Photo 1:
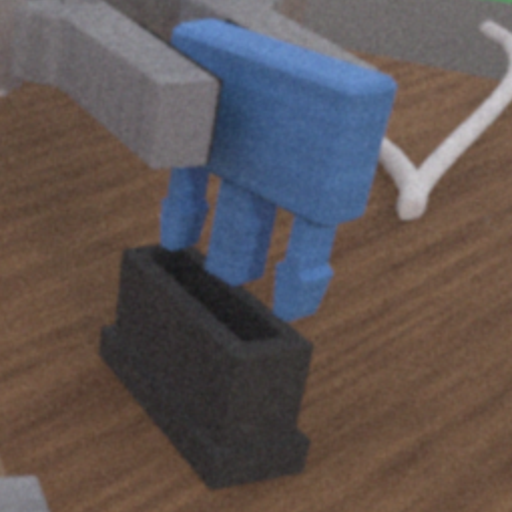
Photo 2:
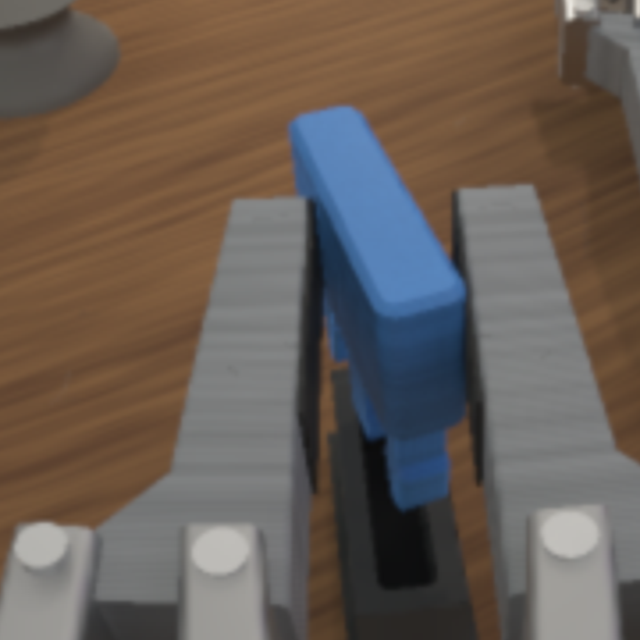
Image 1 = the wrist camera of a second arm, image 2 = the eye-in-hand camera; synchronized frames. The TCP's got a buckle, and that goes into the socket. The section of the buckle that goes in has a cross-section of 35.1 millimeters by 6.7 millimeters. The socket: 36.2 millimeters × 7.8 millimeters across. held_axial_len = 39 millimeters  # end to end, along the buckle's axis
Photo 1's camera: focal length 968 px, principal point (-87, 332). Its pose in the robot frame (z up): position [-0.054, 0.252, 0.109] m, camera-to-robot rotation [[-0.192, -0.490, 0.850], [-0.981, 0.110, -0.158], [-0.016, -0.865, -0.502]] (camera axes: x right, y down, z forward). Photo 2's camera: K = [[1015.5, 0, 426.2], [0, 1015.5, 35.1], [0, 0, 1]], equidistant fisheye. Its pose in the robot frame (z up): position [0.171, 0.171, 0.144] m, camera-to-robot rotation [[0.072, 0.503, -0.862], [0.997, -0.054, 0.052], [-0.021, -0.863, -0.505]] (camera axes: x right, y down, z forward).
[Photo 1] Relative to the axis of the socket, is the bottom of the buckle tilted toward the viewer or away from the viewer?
away
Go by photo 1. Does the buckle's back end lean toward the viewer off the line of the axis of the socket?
yes
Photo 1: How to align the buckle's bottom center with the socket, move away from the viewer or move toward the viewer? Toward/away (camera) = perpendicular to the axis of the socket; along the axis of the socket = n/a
away
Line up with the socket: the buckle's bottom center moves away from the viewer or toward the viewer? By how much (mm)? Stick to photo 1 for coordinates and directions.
away, 5 mm
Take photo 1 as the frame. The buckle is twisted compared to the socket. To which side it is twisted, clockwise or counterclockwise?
Counterclockwise
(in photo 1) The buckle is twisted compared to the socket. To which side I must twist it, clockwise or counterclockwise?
Clockwise
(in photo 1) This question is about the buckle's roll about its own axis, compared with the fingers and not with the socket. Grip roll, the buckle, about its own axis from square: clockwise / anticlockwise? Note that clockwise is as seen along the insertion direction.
anticlockwise
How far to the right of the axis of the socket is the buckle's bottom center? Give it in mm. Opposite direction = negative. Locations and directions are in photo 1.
4
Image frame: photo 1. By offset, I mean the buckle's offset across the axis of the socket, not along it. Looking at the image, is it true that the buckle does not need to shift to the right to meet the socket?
Yes
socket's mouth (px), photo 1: (209, 291)
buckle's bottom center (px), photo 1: (233, 275)
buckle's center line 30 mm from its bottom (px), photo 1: (265, 107)
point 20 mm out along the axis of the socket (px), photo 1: (225, 187)
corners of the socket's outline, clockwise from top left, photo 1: (145, 252), (181, 247), (285, 336), (244, 343)
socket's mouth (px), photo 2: (393, 476)
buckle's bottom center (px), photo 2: (384, 417)
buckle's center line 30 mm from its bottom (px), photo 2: (370, 253)
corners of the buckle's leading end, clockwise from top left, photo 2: (328, 347), (371, 336), (449, 495), (399, 510)
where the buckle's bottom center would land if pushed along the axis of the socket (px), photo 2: (386, 443)
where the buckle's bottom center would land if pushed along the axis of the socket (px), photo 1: (228, 306)
